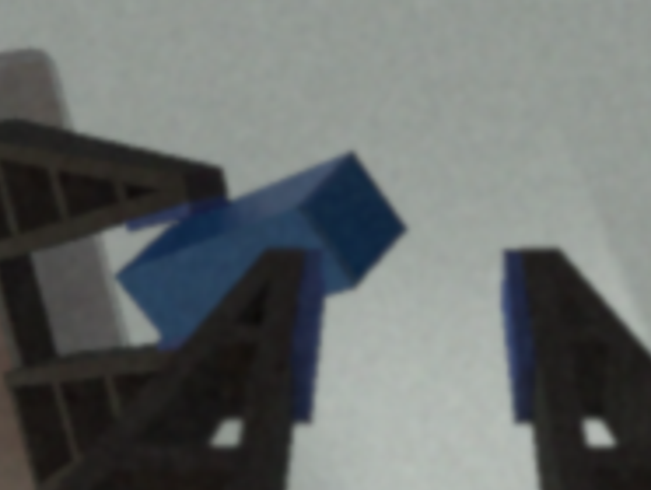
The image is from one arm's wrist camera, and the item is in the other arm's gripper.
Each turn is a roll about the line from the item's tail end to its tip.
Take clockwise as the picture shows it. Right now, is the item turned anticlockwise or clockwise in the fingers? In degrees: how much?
Anticlockwise, 25°
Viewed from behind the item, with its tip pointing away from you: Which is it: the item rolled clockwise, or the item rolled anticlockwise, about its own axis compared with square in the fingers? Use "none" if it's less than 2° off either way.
Clockwise
